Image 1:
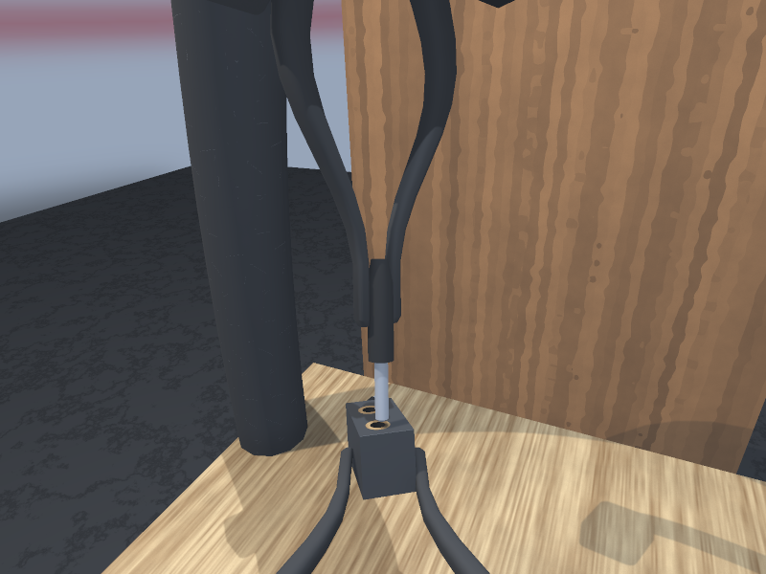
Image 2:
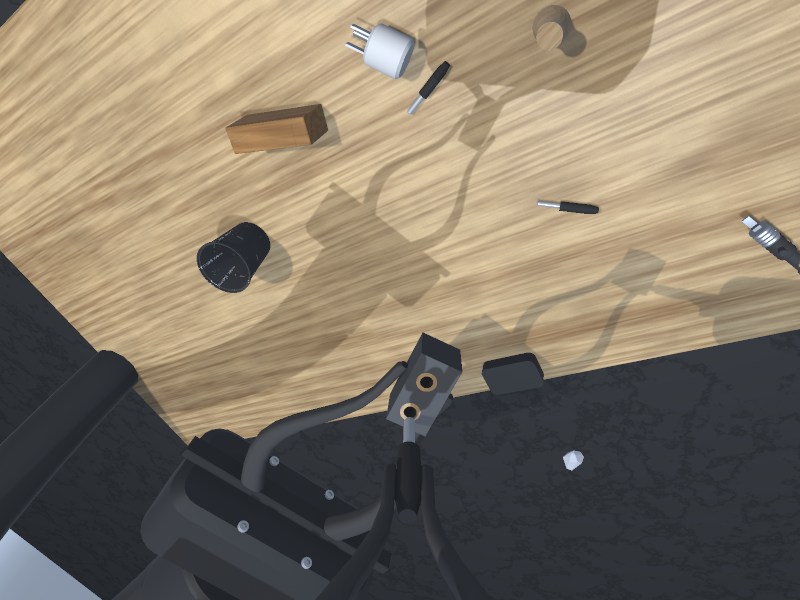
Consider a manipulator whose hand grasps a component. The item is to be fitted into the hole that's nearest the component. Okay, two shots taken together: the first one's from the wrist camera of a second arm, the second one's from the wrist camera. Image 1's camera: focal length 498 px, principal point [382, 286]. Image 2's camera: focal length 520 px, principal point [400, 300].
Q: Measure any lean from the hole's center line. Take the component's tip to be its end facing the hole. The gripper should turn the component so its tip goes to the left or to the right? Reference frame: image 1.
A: So the tip goes to the right.

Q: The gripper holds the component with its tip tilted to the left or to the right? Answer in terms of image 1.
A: The tip is tilted to the left.

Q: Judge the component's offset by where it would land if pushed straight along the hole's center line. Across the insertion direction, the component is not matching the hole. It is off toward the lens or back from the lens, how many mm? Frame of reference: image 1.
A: Toward the lens, 2 mm.

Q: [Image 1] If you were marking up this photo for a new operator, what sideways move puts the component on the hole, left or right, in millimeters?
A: Left, 1 mm

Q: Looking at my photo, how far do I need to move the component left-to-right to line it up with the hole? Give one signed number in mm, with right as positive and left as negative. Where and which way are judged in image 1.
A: -1 mm
